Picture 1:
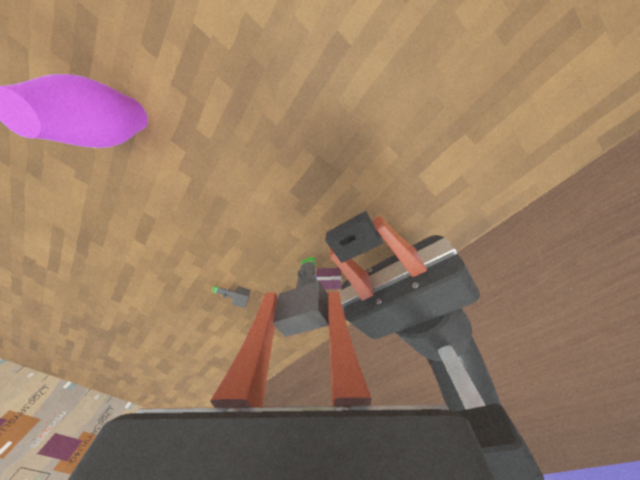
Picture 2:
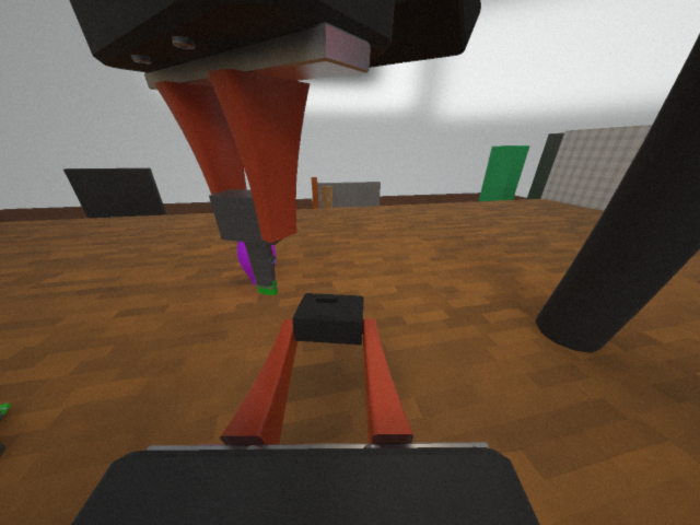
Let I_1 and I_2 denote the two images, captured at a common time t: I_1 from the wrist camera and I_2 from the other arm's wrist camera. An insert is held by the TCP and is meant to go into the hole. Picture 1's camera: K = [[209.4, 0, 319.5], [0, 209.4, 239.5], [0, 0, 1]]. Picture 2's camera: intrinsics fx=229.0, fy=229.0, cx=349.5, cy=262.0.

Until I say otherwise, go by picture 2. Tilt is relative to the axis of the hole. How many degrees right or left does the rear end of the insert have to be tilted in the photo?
2° right.
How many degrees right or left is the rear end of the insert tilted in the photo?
2° left.
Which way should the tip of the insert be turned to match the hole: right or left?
Left
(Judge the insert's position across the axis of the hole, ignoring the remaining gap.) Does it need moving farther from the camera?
No.
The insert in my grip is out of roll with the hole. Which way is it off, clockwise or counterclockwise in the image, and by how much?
Clockwise, by 8°.
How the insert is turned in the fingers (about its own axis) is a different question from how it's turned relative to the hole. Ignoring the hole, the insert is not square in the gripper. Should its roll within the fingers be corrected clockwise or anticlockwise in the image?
Clockwise
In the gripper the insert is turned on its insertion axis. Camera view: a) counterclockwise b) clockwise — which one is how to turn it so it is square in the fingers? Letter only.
b
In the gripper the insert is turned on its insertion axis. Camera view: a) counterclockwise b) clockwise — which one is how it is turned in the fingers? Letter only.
a
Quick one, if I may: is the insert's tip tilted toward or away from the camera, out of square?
Away
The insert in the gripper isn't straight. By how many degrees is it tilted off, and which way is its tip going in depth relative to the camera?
6°, tip away from the camera
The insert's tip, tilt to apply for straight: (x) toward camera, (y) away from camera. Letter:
x
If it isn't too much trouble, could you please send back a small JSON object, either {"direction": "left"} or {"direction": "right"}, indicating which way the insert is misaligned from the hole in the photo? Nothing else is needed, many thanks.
{"direction": "left"}
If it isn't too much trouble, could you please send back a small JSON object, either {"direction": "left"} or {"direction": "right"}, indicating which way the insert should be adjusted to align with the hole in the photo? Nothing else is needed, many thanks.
{"direction": "right"}
